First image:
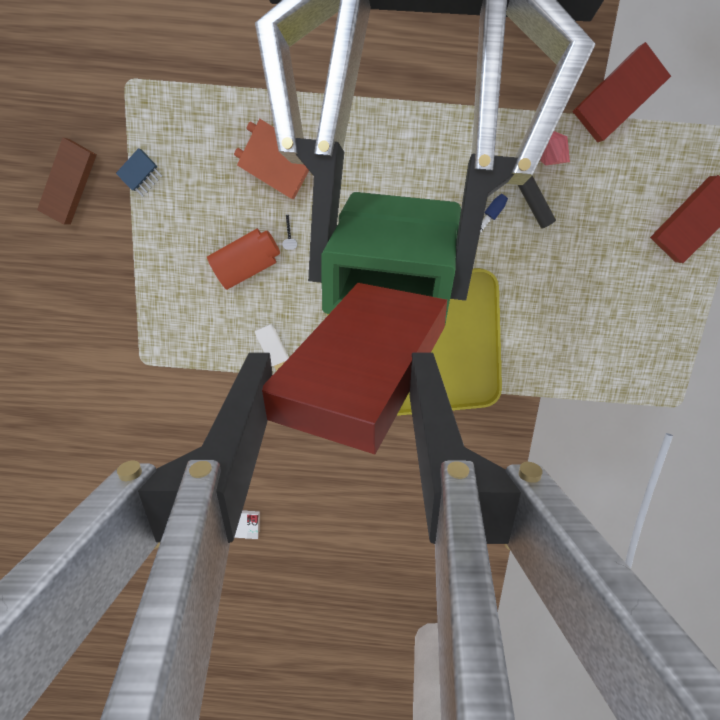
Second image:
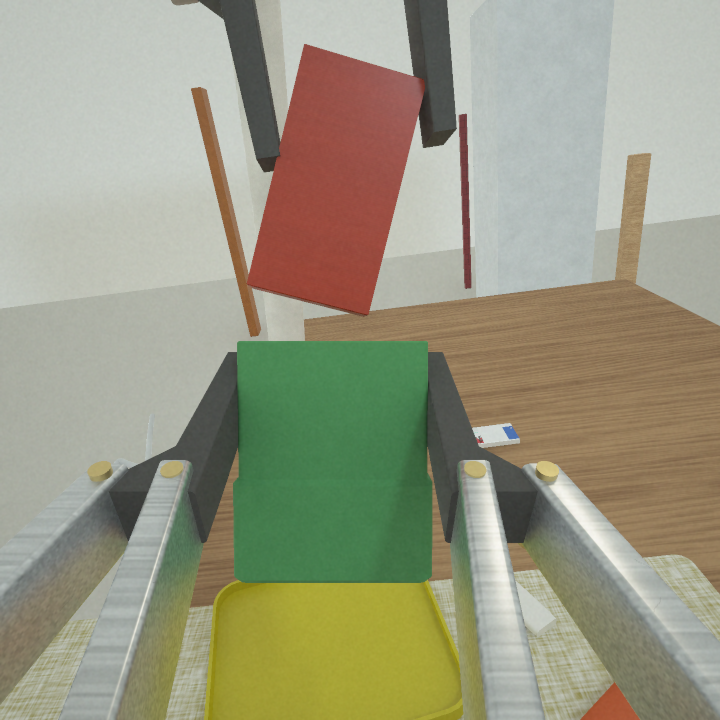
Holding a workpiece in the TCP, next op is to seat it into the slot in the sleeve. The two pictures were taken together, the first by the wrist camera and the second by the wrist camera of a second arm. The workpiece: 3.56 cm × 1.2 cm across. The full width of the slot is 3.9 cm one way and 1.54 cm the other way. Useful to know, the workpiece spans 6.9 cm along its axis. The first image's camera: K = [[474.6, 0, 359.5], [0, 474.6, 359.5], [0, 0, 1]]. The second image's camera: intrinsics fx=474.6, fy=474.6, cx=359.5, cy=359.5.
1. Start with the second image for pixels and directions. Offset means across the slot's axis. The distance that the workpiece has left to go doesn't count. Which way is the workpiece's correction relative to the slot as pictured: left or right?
Right
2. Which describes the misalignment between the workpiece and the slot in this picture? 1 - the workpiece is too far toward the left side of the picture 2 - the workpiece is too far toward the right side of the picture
1
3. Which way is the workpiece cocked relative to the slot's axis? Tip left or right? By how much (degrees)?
Left, 14°
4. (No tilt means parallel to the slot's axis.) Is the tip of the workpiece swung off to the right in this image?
No.
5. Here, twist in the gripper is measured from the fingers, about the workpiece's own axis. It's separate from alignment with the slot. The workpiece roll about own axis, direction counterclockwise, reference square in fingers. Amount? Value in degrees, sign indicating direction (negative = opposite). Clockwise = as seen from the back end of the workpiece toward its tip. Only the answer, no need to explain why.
1
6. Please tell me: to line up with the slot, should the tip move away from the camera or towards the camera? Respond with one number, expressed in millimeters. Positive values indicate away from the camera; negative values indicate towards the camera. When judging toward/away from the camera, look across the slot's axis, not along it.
1.4
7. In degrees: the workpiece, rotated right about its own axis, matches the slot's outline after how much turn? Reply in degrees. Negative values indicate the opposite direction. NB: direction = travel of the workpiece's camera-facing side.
-4
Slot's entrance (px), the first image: (384, 291)
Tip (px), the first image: (400, 304)
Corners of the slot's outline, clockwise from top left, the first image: (338, 268), (435, 280), (430, 313), (337, 301)
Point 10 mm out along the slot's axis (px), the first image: (381, 304)
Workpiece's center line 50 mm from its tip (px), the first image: (344, 382)
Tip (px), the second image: (308, 301)
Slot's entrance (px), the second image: (335, 340)
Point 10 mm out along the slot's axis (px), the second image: (334, 307)
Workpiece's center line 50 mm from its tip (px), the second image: (349, 136)
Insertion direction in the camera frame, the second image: [0.00, 1.00, 0.04]
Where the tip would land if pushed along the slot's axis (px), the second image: (308, 340)
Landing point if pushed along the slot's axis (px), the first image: (404, 289)
